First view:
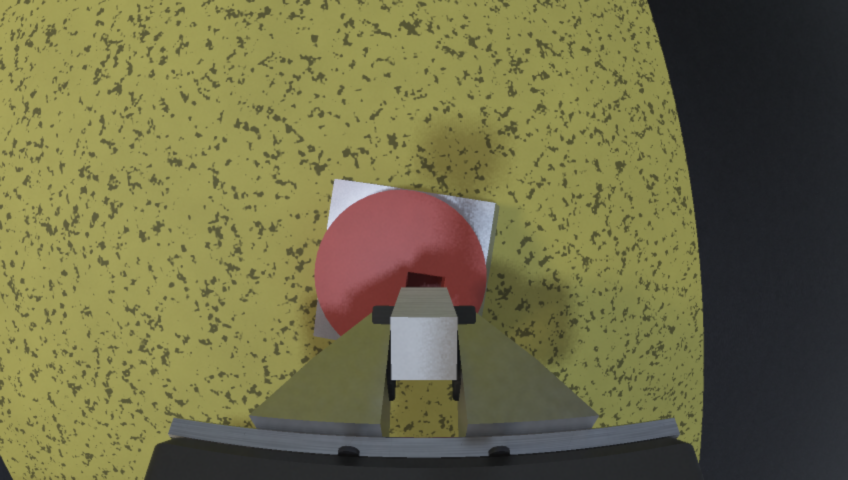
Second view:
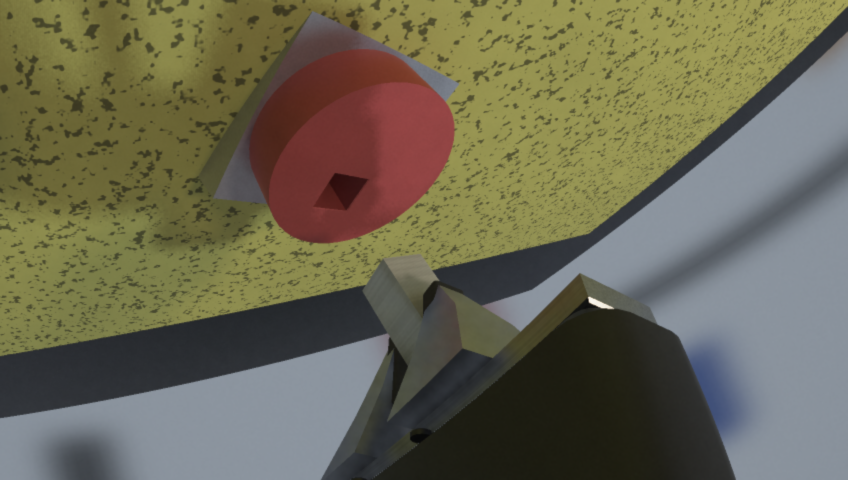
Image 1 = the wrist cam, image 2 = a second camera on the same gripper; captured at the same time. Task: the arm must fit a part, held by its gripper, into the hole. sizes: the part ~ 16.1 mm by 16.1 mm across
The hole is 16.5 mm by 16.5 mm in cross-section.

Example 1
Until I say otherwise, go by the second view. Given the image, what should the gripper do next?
Twist the part 8.7 degrees clockwise, as seen from its back end. Then push it straight in.

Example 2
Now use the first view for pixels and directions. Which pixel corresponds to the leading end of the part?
(423, 309)

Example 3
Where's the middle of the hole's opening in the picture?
(423, 293)

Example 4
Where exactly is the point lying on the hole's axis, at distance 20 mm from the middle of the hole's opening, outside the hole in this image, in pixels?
(423, 300)

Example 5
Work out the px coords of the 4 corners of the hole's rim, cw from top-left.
(408, 271), (445, 277), (439, 313), (402, 308)

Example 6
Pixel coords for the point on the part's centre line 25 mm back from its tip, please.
(423, 325)

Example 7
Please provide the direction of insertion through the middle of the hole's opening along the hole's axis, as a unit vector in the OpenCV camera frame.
[0.00, -0.04, 1.00]

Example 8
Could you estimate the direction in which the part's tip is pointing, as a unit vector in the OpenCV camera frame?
[0.00, -0.04, 1.00]

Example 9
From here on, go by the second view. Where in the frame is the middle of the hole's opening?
(341, 193)

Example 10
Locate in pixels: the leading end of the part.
(391, 272)

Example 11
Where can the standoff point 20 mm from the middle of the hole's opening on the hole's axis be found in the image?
(365, 231)

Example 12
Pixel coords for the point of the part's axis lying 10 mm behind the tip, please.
(406, 295)

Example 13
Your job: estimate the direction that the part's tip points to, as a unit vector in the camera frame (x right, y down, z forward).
[-0.52, -0.72, 0.46]

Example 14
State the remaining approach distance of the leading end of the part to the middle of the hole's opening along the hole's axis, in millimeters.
38.6 mm

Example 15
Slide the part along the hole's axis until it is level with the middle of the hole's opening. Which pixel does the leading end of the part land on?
(341, 193)

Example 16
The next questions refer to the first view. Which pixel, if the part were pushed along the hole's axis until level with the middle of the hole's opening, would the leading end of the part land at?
(423, 292)

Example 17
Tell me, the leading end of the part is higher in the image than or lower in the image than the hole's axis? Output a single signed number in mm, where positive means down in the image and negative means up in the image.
-0.1
